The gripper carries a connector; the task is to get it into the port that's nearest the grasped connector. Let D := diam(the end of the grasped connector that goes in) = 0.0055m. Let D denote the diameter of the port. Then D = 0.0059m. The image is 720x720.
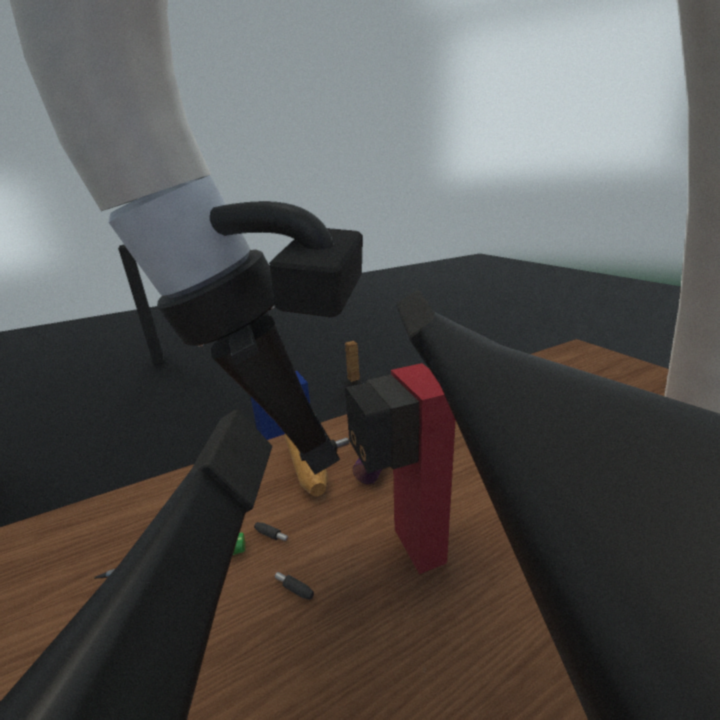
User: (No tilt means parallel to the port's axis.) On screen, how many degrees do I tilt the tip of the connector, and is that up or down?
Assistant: 3.5°, down
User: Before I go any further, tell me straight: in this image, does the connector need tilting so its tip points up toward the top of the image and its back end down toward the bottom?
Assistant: No
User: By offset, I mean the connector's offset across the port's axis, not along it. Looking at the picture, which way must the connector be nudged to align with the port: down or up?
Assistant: Up
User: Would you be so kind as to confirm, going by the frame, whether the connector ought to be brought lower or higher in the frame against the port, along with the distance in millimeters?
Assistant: Higher, 1.2 mm
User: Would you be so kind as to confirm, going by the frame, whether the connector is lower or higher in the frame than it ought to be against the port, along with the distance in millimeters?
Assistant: Lower, 1.2 mm
